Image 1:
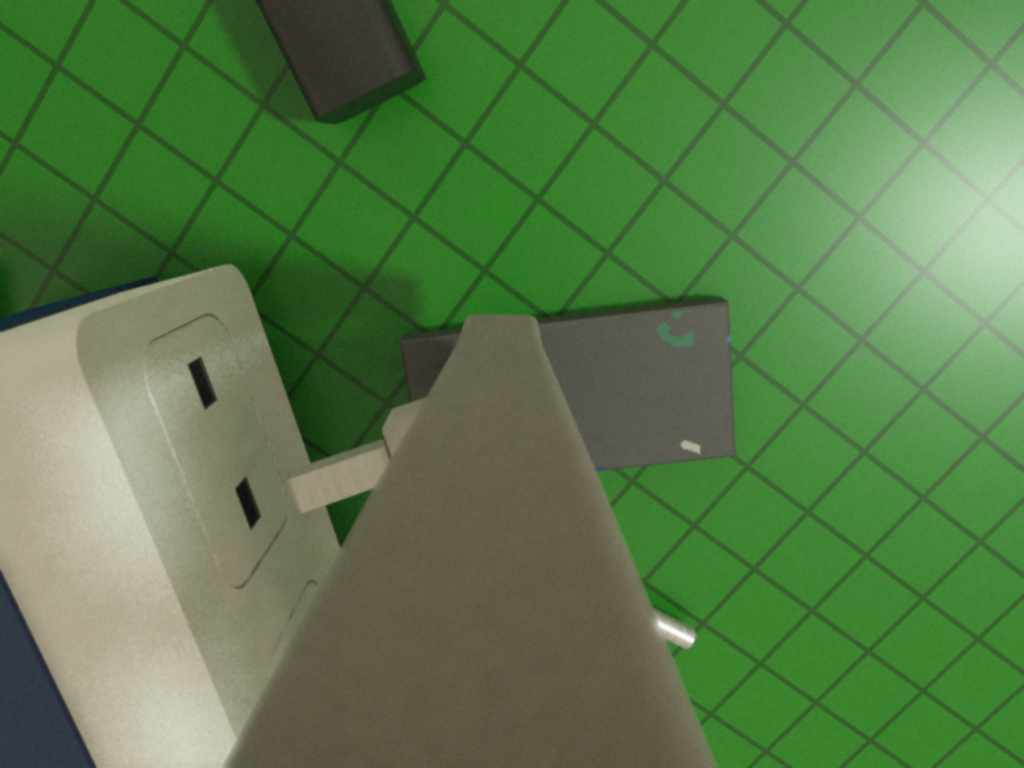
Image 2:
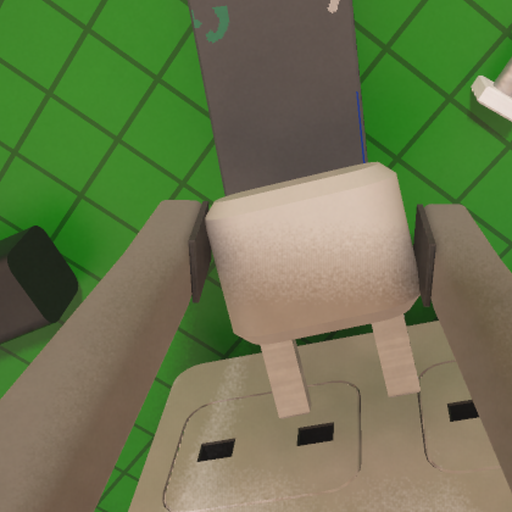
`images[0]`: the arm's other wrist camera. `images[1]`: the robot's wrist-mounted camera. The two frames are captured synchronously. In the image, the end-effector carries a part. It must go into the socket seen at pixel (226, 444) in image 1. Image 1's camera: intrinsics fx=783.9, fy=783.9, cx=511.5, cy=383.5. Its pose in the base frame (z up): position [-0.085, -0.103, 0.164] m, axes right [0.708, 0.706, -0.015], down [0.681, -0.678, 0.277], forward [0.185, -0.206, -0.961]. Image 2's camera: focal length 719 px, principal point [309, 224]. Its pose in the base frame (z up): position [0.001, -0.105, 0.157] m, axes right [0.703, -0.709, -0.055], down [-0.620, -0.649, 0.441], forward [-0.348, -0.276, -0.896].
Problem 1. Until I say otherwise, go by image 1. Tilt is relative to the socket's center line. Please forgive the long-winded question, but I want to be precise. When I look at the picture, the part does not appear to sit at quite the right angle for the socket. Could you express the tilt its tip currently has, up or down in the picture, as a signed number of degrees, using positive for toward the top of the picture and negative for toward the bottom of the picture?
-6°
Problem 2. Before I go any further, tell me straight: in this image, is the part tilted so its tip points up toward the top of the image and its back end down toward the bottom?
No
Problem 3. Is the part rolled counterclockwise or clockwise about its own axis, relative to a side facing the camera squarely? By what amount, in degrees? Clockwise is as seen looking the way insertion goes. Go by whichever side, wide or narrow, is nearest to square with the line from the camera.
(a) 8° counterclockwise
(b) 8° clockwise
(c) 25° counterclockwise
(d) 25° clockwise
c
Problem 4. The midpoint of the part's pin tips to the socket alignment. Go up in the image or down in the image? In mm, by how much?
Up, 20.6 mm
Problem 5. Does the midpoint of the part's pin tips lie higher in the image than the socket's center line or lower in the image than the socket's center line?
Lower
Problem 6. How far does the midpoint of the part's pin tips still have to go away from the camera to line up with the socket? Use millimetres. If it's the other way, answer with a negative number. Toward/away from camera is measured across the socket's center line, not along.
-3.5
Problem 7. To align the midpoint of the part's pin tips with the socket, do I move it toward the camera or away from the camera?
Toward
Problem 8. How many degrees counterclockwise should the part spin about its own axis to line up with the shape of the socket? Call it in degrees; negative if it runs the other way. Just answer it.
-3
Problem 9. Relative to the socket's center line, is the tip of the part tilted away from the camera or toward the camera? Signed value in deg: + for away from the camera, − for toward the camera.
-15
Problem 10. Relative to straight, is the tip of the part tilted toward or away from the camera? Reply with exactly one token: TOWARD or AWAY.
TOWARD
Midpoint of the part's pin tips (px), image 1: [313, 550]
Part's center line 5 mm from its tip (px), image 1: [342, 539]
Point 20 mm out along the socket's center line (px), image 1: [340, 416]
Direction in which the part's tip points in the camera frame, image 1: [-0.93, 0.31, -0.19]
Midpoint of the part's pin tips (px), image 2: [349, 402]
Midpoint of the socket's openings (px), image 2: [265, 442]
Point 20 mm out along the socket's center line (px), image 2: [237, 367]
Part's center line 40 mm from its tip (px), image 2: [302, 207]
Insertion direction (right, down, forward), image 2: [0.25, 0.87, 0.42]
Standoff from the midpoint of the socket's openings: 9.5 mm
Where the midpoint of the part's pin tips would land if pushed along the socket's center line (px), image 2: [360, 438]
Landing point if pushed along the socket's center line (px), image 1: [260, 562]
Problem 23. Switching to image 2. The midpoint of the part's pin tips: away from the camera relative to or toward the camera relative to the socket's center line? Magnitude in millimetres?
Toward, 9.0 mm
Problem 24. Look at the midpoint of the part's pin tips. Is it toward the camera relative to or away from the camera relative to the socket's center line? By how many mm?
Toward, 9.0 mm
